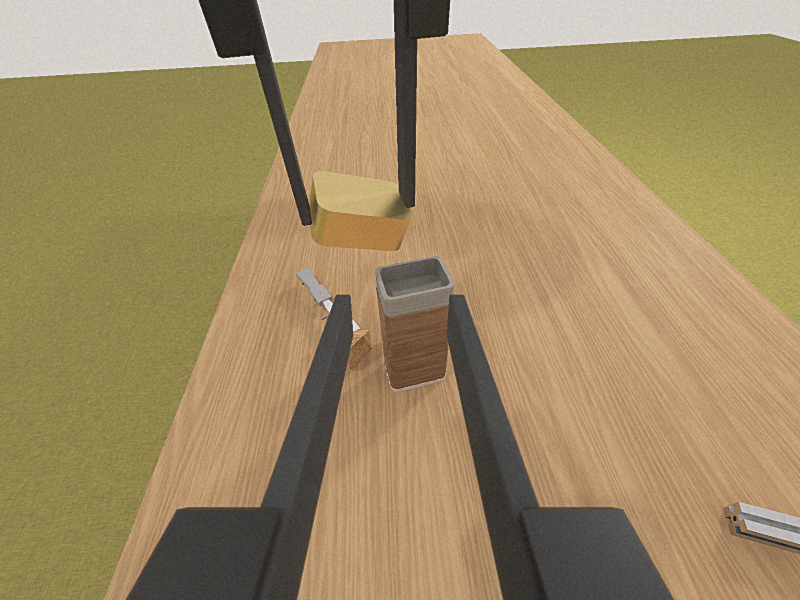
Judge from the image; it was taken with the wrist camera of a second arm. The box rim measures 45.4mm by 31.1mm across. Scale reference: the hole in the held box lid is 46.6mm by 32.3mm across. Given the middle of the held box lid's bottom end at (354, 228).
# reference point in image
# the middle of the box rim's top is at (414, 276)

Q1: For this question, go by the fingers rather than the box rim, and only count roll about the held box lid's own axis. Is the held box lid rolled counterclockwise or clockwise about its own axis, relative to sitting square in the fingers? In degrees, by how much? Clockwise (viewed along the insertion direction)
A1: 1° clockwise
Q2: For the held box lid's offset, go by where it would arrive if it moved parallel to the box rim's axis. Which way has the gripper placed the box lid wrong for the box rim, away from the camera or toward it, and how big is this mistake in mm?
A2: Away from the camera, 8 mm.
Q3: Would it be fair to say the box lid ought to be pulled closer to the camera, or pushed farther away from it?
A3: pulled
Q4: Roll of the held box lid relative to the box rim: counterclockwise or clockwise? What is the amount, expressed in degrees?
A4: 0°
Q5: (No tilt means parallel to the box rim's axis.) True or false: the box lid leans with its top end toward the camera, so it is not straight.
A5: True
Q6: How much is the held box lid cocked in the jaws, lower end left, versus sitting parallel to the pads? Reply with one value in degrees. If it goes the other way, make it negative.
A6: 19
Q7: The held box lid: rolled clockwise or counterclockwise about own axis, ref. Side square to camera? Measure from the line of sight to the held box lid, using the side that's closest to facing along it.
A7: counterclockwise
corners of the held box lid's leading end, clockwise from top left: (307, 203), (389, 213), (403, 252), (312, 245)
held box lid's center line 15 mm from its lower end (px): (360, 206)
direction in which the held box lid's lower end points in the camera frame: [-0.30, 0.65, 0.70]
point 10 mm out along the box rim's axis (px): (413, 264)
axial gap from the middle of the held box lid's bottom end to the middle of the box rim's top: 34 mm
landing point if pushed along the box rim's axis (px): (361, 272)
